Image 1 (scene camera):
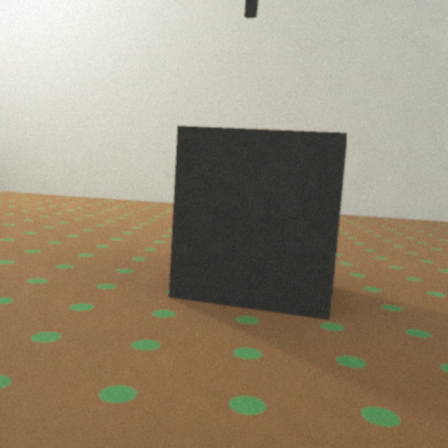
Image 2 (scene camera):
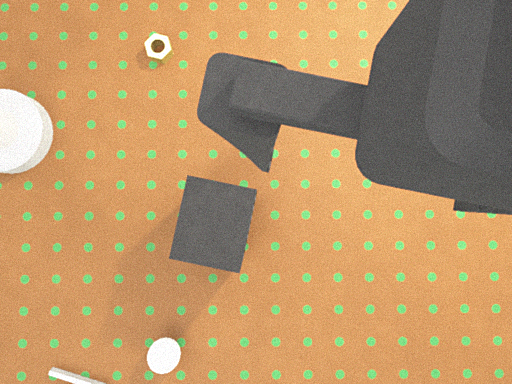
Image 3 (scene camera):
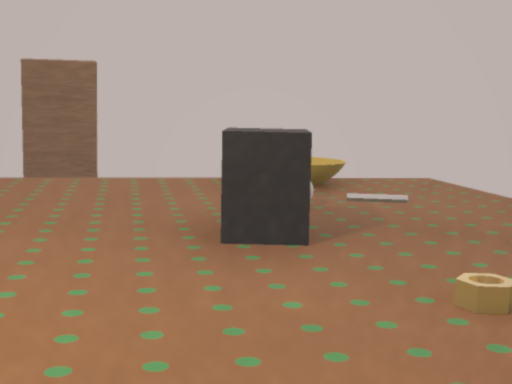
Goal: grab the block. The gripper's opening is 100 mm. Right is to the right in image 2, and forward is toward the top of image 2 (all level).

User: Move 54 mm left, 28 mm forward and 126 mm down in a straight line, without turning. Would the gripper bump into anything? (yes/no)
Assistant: no
